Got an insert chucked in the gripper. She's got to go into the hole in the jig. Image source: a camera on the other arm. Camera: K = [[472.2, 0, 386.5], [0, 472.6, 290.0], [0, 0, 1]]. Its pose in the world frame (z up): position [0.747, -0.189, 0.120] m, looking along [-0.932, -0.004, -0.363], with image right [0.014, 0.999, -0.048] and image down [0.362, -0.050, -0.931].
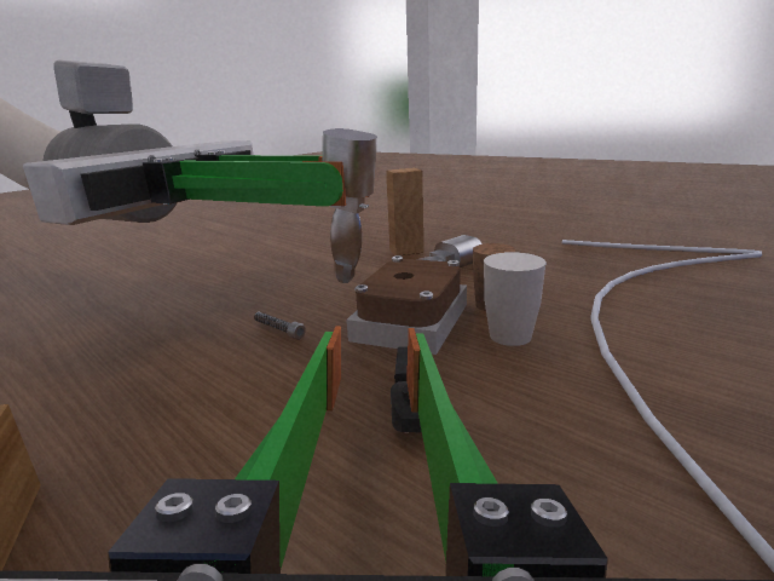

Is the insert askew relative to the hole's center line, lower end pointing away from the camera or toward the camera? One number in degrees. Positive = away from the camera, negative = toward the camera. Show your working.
If it were straight, the insert would be seen about 70° from end-on
It's seen about 61° from end-on
Its top leans 70 - 61 = 9° toward the camera, so its lower end points away from the camera
So: +9
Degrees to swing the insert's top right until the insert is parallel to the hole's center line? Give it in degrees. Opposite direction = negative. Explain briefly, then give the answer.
Lower end at [344, 280]
50 mm back along its center line: [347, 195]
If it were straight, that would be at [336, 191]
The difference has a component of 11.5 px right
At about 1.91 px/mm, that's 11.5 / 1.91 = 6.0 mm
Its top leans asin(6.0 / 50) = 7° that way, so its lower end points left
So: -7
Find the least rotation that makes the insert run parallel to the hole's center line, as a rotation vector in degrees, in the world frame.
[7, -9, 0]
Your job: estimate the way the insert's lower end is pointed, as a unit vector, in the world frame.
[-0.15, -0.13, -0.98]
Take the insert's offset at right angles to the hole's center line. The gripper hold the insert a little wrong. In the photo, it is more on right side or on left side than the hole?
Left side
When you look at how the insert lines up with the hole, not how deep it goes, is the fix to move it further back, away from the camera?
Yes
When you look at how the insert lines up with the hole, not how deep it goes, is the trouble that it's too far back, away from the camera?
No
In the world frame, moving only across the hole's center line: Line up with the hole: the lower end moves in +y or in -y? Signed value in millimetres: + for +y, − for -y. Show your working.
Move right ≈ 34.4 mm, along [-0.03, 1.00, 0.00]
Move away from the camera ≈ 3.7 mm, along [-1.00, -0.03, 0.00]
y: 34.4 × 1.0 + 3.7 × -0.03 = 34.3 mm
So: +34.3
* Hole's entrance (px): [403, 275]
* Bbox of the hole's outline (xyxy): [393, 272, 414, 279]
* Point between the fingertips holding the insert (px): [356, 180]
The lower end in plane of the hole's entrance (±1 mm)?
Yes
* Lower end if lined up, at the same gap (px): [403, 274]
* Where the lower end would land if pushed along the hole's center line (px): [344, 281]
